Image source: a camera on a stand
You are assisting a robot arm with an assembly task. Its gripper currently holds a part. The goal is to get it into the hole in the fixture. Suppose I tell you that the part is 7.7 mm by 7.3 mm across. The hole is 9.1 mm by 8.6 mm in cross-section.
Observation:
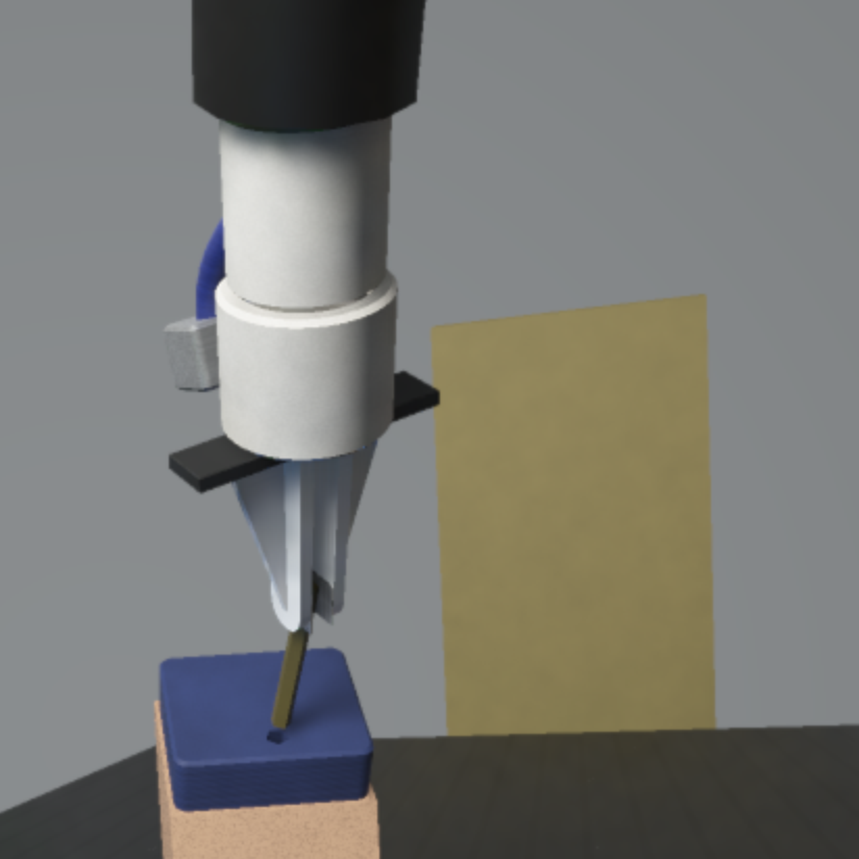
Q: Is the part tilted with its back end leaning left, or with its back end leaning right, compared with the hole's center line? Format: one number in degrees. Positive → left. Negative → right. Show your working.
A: Leading end at (280, 722)
30 mm back along its center line: (293, 661)
If it were straight, that would be at (283, 661)
The difference has a component of 9.4 px right
At about 2.66 px/mm, that's 9.4 / 2.66 = 3.5 mm
Its back end leans asin(3.5 / 30) = 7° that way, so its leading end points left
Final answer: -7
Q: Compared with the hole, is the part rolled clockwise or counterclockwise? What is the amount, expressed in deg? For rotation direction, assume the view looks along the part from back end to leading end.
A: Hard to tell from this view: somewhere between 12° counterclockwise and 51° counterclockwise. I'd look again from closer, or from another side.
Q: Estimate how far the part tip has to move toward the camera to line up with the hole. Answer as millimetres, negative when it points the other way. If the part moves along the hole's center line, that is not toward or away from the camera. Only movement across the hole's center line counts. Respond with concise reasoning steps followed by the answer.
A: Leading end at (280, 722), hole at (277, 736)
Gap along the axis ≈ 4.0 mm
Pushed straight in, it lands at (279, 730)
Its miss has a component of 6.3 px away from the camera
Scale that way ≈ 1.63 px/mm
Offset = 6.3 / 1.63 = 3.9 mm
Final answer: 3.9
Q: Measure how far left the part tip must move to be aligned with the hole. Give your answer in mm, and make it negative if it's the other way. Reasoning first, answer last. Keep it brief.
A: Leading end at (280, 722), hole at (277, 736)
Gap along the axis ≈ 4.0 mm
Pushed straight in, it lands at (279, 730)
Its miss has a component of 2.2 px right
Scale that way ≈ 2.56 px/mm
Offset = 2.2 / 2.56 = 0.9 mm
Final answer: 0.9
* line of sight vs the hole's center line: 50°
